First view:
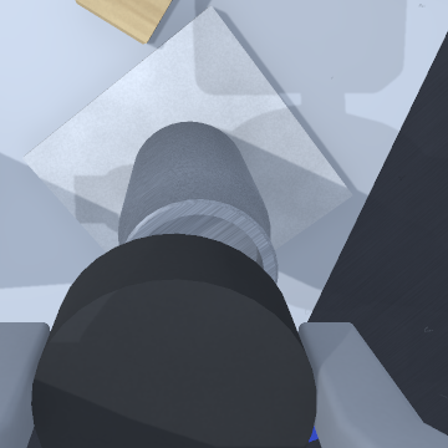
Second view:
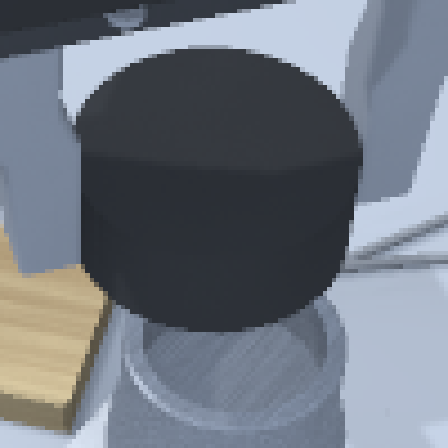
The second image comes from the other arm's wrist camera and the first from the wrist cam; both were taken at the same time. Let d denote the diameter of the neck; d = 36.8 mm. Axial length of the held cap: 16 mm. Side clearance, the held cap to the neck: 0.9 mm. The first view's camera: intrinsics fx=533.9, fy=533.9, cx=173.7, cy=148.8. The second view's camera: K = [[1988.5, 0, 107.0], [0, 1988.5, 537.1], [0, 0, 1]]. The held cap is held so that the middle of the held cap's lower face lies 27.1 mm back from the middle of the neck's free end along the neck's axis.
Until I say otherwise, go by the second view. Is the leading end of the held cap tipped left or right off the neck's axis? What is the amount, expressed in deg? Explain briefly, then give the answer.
Leading end at (209, 225)
10 mm back along its center line: (213, 179)
If it were straight, that would be at (213, 179)
The difference has a component of 0.0 px left
At about 6.81 px/mm, that's 0.0 / 6.81 = 0.0 mm
Its back end leans asin(0.0 / 10) = 0° that way
=> 0 deg
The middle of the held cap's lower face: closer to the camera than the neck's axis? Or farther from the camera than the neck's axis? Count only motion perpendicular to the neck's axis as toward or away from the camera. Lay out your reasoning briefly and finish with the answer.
The second view: leading end at (209, 225), neck at (234, 339)
The first view: leading end at (174, 343), neck at (198, 276)
Let g be the gap along the axis, d the offset away from the second view's camera, and s the offset to the right in the second view
s ≈ -5.5 mm
In the second view it looks 16.6 mm out along the axis: 0.64 g + 0.77 d + 0.01 s = 16.6
In the first view it looks 11.2 mm out along the axis: 0.47 g - 0.79 d + 0.41 s = 11.2
Solving: g = 27.1 mm, d = -0.9 mm
=> closer
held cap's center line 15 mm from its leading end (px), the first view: (174, 403)
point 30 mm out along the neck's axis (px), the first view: (205, 359)
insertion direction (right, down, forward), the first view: [0.00, -0.25, 0.97]
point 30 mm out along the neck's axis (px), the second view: (247, 211)
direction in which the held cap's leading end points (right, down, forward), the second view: [-0.01, 0.56, 0.83]
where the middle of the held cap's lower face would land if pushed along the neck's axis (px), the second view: (200, 340)
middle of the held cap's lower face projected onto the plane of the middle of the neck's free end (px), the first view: (174, 271)
